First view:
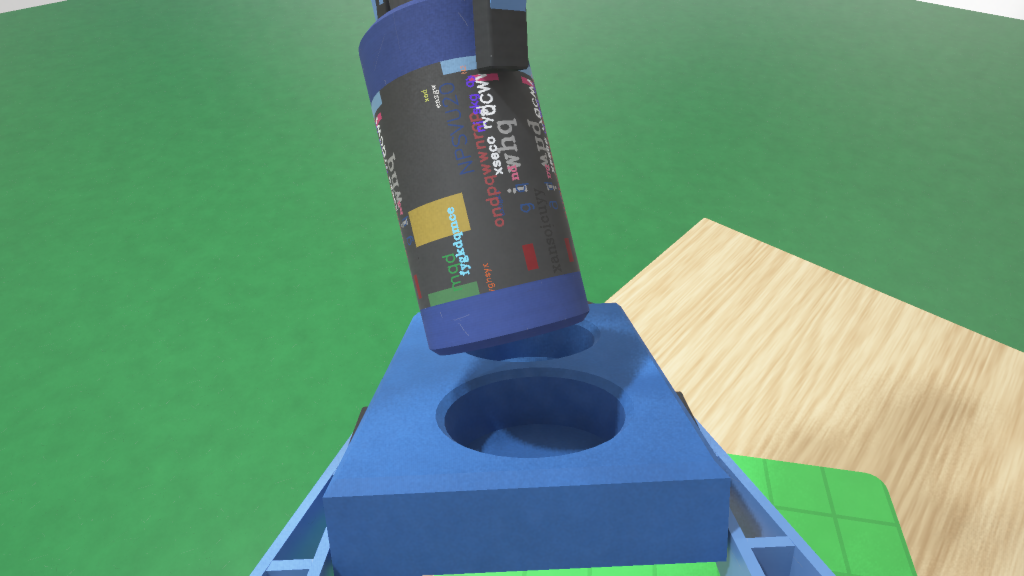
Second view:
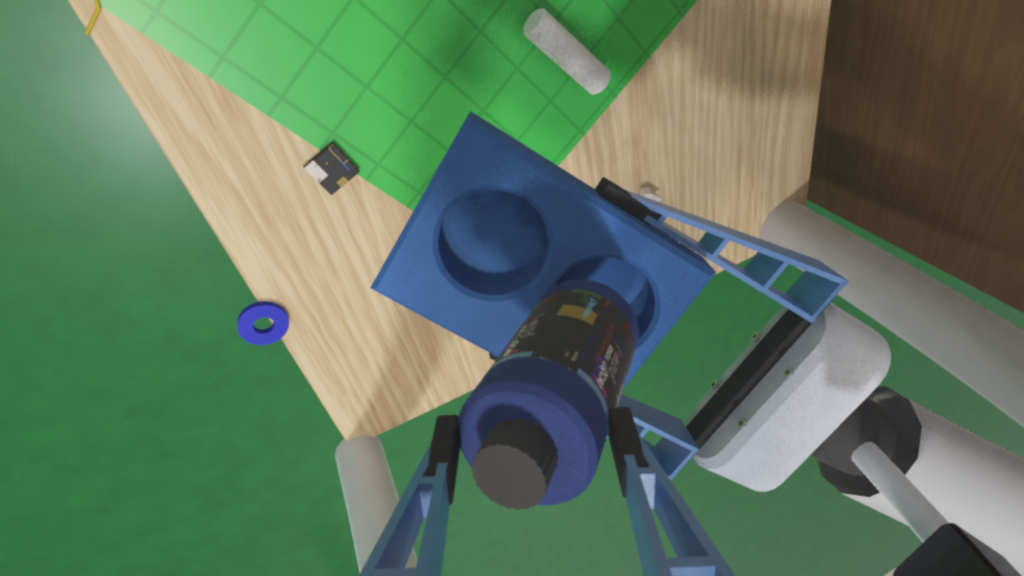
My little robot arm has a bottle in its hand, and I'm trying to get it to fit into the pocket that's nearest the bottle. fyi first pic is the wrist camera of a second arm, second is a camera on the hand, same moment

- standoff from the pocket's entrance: 15.9 mm
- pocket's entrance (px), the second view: (602, 309)
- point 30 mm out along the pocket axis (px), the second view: (613, 342)
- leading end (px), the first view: (511, 336)
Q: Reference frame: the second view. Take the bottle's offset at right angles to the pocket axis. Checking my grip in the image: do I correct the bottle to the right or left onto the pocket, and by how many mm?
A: Right, 8.3 mm
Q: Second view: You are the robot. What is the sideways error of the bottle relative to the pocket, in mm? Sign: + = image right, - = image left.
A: -8.3 mm
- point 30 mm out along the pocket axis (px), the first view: (528, 290)
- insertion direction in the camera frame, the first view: [0.05, 0.97, 0.26]
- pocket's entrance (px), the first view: (533, 405)
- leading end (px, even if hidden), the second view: (586, 326)
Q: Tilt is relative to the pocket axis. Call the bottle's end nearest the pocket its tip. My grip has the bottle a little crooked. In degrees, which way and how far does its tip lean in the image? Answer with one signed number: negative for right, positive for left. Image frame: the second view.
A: -18°
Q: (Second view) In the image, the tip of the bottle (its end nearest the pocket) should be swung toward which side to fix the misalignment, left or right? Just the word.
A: left
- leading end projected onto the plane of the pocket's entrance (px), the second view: (581, 310)
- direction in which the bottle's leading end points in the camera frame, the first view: [0.23, 0.97, -0.02]
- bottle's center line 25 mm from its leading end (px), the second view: (570, 356)
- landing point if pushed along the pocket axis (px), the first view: (514, 394)
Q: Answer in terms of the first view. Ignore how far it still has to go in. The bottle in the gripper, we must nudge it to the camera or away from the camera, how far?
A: To the camera, 7.2 mm.
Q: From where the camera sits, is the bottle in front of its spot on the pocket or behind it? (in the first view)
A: behind
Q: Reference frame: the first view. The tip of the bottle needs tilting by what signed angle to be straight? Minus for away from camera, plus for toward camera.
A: -16°
